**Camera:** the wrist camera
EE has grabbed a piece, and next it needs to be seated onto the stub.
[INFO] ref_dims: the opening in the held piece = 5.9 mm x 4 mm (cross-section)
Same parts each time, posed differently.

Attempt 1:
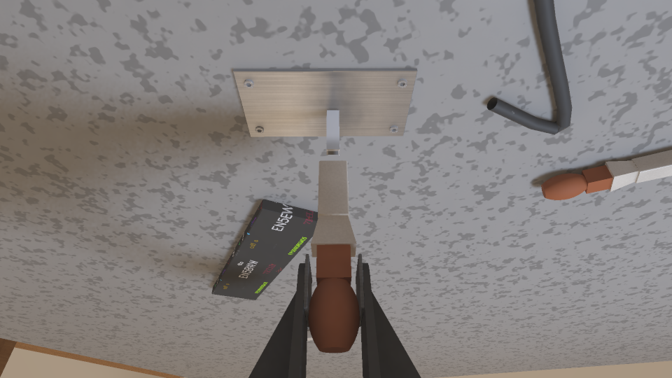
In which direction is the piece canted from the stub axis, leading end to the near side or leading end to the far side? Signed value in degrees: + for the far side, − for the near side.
0

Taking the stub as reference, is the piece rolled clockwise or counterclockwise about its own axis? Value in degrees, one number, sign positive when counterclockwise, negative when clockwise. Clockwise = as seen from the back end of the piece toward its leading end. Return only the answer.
0

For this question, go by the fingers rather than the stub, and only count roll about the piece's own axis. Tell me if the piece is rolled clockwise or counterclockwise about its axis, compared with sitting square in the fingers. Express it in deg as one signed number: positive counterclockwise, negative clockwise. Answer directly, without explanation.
0
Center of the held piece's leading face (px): [333, 167]
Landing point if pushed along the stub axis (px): [333, 153]
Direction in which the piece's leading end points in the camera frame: [-0.01, -0.81, 0.58]
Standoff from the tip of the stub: 8 mm

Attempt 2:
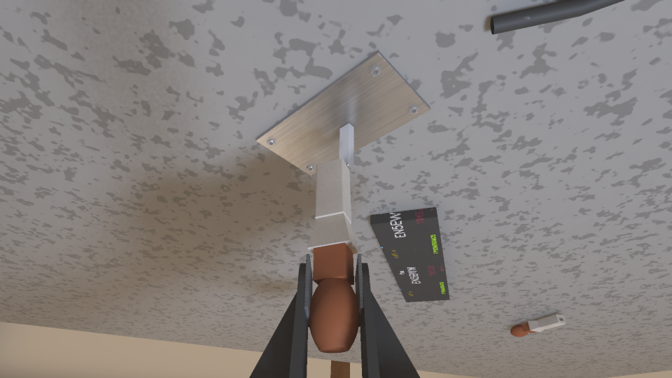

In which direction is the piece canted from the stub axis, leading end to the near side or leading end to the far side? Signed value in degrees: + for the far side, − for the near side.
1

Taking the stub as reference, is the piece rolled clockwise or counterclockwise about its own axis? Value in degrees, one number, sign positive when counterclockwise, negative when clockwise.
-22

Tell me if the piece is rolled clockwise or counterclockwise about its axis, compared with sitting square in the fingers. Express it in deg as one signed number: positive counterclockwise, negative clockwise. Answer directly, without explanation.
20
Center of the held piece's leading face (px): [333, 167]
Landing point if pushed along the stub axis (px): [333, 158]
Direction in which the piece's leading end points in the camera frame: [-0.01, -0.81, 0.58]
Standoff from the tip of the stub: 4 mm

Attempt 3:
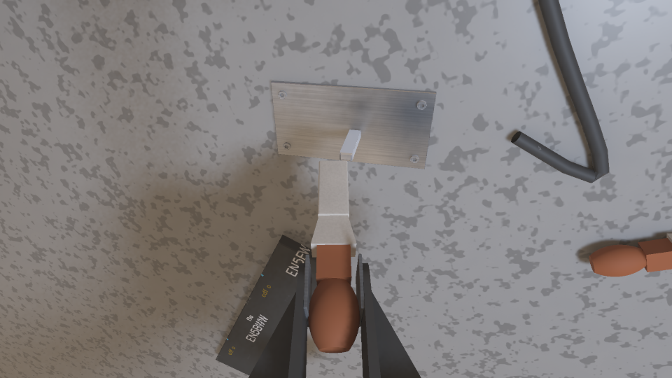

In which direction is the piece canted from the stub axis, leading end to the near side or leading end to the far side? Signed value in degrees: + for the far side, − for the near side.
-16

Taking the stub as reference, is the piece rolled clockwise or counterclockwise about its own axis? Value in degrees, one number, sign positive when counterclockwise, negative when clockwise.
-2

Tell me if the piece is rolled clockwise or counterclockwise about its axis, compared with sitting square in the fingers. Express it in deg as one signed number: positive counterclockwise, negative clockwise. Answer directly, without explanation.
0
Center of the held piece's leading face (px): [333, 167]
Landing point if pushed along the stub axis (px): [338, 156]
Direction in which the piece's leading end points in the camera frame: [-0.01, -0.81, 0.58]
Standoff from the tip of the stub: 10 mm

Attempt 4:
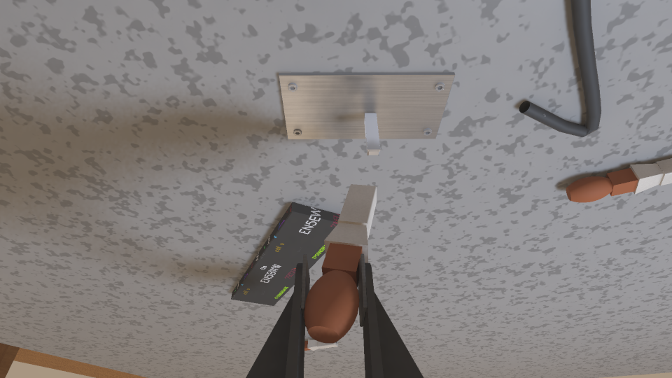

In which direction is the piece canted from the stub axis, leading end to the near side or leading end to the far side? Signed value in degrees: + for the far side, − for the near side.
19

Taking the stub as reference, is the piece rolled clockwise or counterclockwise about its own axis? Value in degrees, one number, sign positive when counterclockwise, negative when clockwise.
5

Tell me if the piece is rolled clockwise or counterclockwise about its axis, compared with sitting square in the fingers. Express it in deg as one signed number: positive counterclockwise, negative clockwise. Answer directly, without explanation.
3
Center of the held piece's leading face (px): [363, 193]
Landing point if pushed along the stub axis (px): [361, 168]
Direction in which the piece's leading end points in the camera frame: [0.22, -0.56, 0.80]
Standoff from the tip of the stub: 14 mm

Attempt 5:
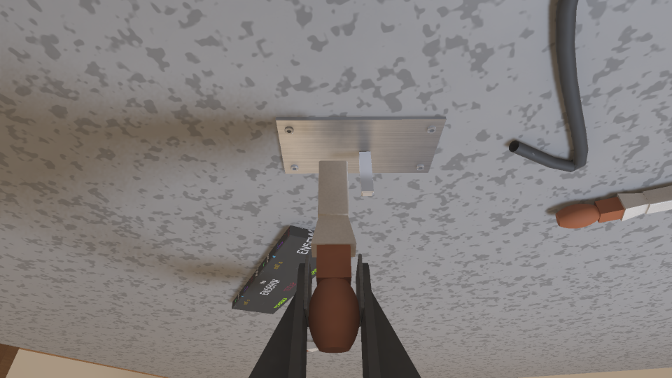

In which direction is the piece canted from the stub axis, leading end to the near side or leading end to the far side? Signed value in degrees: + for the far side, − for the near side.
0

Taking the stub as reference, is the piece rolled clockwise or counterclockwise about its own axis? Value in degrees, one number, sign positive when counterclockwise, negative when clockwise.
0

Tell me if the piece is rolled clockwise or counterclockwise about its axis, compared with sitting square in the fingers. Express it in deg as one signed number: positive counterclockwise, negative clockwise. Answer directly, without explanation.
0
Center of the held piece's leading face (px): [333, 167]
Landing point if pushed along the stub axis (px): [333, 167]
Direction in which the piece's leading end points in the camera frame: [-0.01, -0.81, 0.58]
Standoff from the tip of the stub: 0 mm
